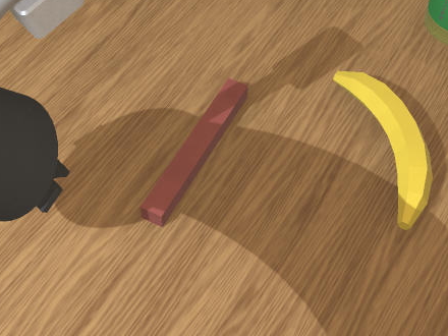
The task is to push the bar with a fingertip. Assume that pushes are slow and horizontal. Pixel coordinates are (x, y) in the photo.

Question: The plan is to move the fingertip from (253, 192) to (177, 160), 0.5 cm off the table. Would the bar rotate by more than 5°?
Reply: Yes
